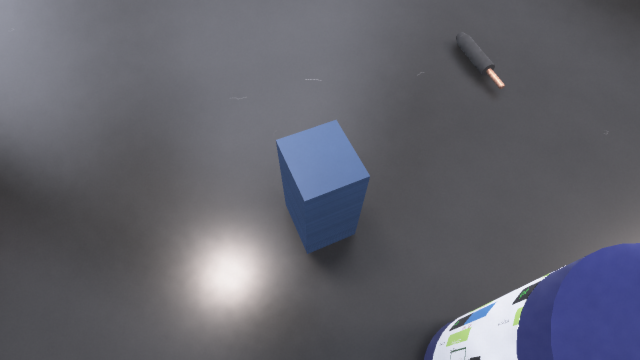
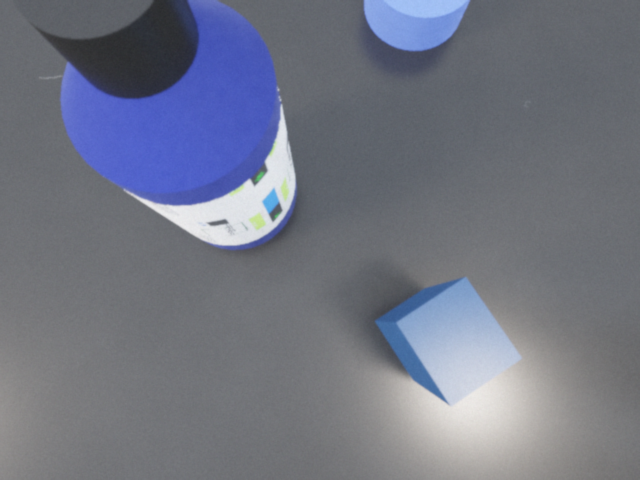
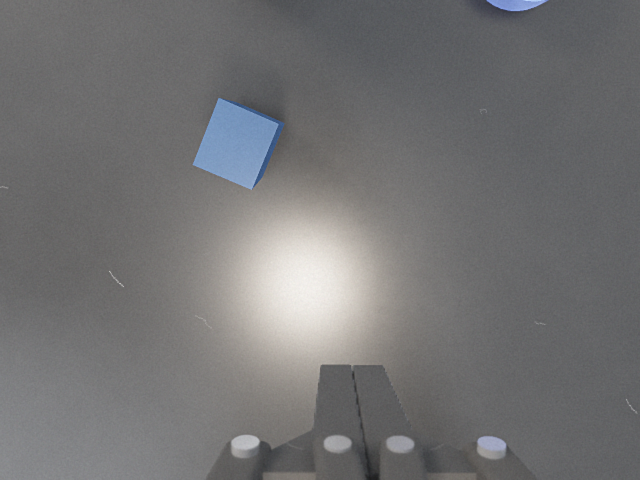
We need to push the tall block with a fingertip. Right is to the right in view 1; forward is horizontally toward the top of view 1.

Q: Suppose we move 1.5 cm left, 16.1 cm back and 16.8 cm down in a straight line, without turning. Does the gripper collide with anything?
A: No.
